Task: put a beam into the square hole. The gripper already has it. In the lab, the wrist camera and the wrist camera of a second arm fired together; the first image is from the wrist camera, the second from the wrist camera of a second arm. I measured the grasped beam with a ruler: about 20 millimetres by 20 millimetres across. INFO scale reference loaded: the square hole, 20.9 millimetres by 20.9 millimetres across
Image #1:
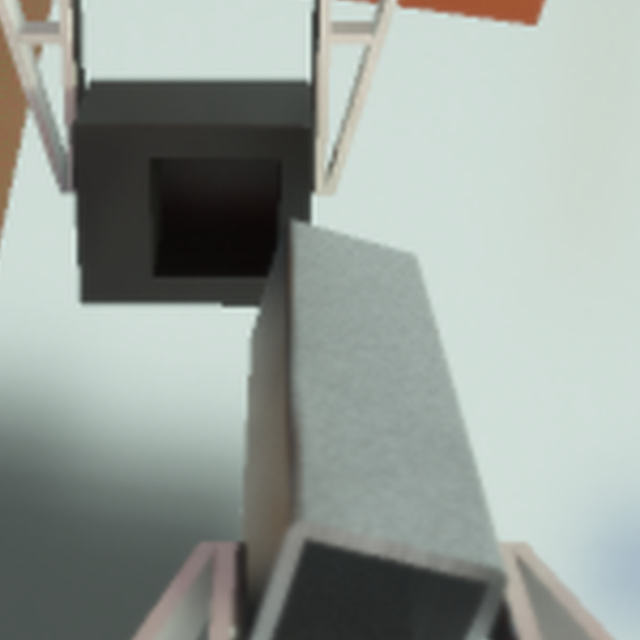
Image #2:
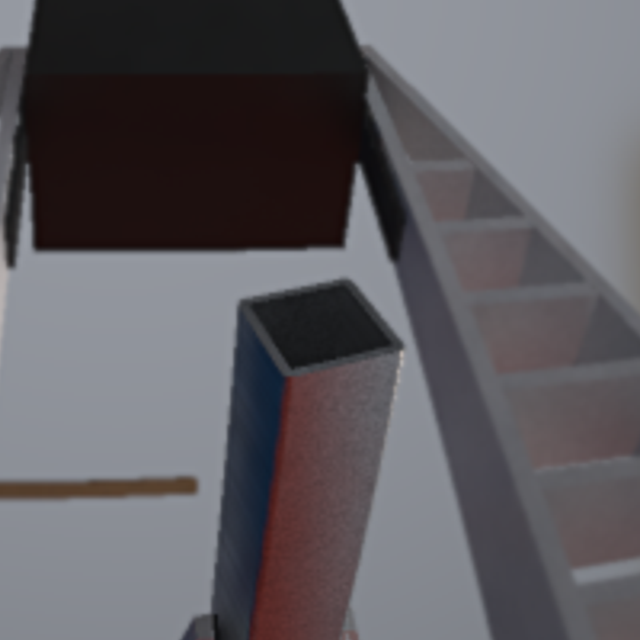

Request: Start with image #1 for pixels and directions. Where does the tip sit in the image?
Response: (334, 300)
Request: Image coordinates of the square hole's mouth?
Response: (215, 219)
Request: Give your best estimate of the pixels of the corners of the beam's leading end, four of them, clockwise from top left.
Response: (286, 217), (421, 255), (379, 380), (247, 345)
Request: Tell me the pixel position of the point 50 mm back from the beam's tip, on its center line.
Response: (350, 454)
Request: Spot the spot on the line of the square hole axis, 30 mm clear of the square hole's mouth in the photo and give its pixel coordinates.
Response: (207, 301)
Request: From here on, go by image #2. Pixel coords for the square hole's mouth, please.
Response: (210, 176)
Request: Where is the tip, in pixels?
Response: (319, 324)
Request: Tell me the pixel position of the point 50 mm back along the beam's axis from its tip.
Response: (288, 540)
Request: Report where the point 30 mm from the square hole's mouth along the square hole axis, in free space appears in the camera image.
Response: (200, 336)
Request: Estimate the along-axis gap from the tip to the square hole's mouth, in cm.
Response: 2.9 cm
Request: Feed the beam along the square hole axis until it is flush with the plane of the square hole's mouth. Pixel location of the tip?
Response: (342, 172)
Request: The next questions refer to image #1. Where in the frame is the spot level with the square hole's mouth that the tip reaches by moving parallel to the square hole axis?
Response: (327, 222)
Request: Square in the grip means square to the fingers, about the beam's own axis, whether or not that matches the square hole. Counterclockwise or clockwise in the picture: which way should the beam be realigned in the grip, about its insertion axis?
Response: counterclockwise
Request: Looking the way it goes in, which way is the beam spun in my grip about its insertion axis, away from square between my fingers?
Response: Clockwise
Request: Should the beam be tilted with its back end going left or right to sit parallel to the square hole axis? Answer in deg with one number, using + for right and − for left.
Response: 0.2
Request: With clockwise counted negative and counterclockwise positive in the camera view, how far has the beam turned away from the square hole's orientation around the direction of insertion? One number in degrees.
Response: -15.6°
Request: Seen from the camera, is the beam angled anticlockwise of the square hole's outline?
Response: No
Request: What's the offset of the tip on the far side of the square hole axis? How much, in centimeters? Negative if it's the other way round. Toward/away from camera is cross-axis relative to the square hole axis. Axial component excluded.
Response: 0.0
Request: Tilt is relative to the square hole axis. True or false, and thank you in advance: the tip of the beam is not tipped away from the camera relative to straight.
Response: False
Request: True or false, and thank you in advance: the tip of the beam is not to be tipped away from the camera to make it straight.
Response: True
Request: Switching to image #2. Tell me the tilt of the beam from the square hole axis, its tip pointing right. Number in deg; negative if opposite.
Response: -0.9
